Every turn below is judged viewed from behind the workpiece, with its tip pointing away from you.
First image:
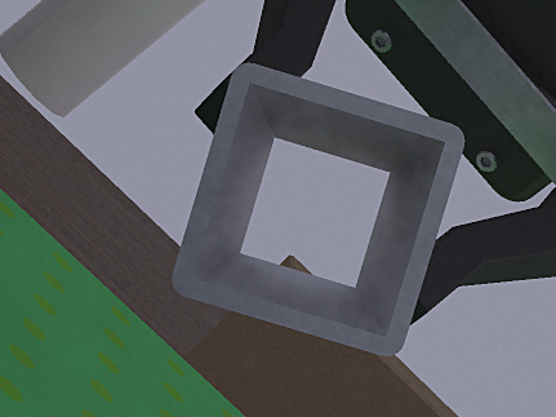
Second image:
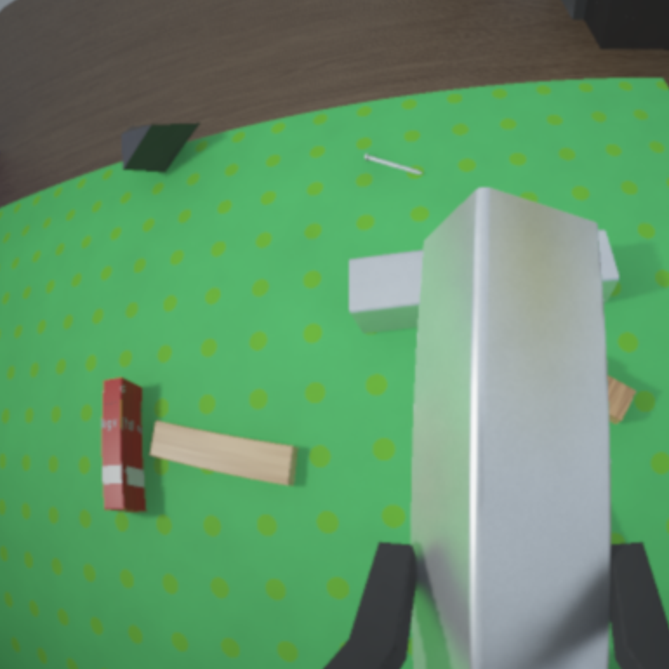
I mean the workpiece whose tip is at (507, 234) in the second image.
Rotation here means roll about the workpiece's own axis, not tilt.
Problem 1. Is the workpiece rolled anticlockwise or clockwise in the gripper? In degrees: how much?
32° clockwise
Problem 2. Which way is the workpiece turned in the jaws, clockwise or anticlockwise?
clockwise
